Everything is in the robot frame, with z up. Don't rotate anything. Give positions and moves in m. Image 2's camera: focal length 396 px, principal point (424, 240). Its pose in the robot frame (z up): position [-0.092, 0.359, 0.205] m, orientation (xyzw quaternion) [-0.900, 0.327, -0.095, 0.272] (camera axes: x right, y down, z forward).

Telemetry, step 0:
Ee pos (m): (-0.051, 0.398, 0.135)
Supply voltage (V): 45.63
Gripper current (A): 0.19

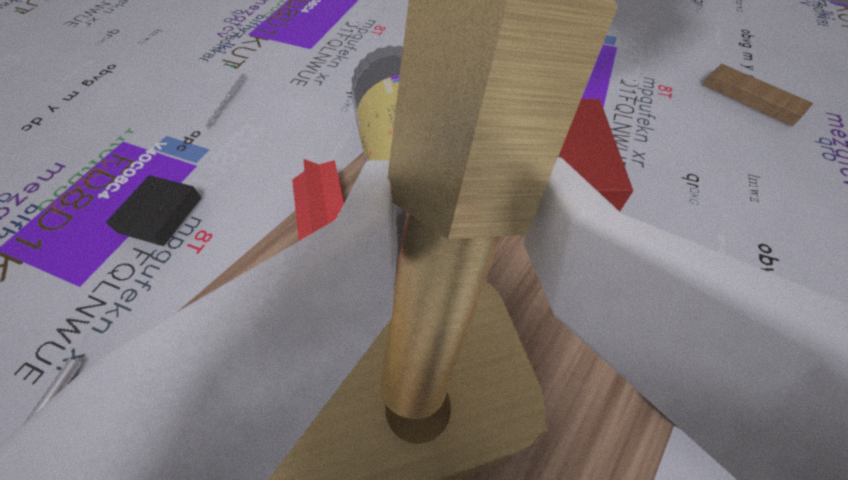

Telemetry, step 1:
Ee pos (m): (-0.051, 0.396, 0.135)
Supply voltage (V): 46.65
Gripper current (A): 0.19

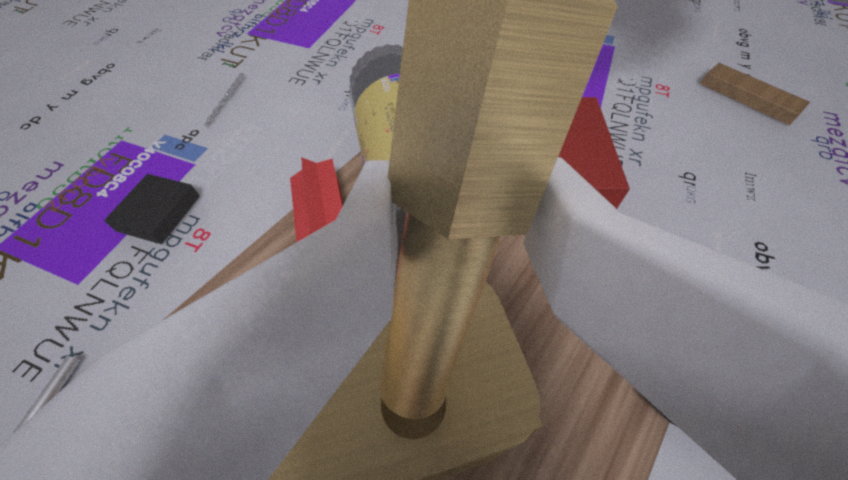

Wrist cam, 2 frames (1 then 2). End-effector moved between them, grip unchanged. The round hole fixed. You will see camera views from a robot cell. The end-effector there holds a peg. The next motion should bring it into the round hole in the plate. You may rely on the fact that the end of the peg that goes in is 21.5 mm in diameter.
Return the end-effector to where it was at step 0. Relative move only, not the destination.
(0.000, 0.002, 0.000)

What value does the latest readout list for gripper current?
0.19 A

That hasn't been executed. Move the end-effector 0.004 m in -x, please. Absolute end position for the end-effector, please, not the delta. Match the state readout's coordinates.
(-0.055, 0.396, 0.135)
